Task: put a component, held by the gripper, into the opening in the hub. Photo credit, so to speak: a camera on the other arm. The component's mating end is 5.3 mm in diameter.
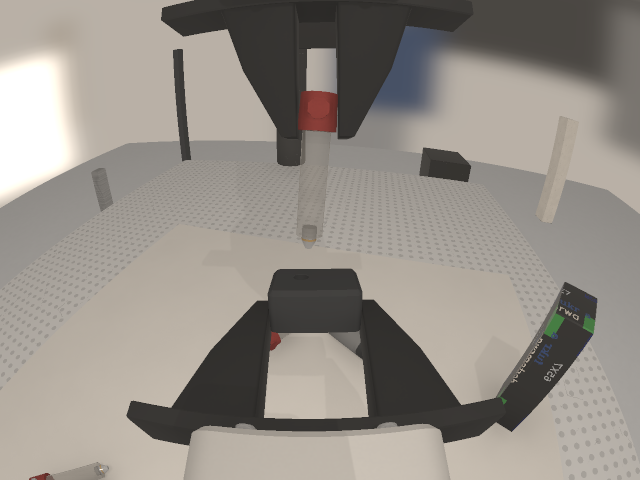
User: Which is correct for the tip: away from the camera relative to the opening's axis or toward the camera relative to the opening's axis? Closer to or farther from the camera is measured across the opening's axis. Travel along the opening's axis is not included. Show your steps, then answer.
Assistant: Tip at (308, 247), opening at (301, 276)
Gap along the axis ≈ 10.5 mm
Pushed straight in, it lands at (308, 274)
Its miss has a component of 2.0 px away from the camera
Scale that way ≈ 1.05 px/mm
Offset = 2.0 / 1.05 = 1.9 mm
Answer: Away

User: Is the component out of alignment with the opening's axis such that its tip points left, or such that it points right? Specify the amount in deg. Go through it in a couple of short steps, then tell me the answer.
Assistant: Tip at (308, 247)
50 mm back along its center line: (318, 106)
If it were straight, that would be at (306, 106)
The difference has a component of 12.3 px right
At about 2.98 px/mm, that's 12.3 / 2.98 = 4.1 mm
Its back end leans asin(4.1 / 50) = 5° that way, so its tip points left
Answer: Left, 5°

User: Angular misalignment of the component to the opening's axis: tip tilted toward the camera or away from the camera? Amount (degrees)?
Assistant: Away, 2°

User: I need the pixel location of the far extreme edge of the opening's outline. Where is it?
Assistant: (301, 274)

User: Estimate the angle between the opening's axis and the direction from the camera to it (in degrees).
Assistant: 67°

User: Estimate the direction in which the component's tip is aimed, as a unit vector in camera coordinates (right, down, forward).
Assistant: [-0.07, 0.95, 0.31]

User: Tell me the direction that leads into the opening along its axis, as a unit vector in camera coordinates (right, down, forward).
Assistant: [0.01, 0.96, 0.27]

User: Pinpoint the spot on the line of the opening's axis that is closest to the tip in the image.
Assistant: (300, 249)

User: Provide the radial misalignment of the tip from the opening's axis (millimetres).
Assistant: 3.5 mm
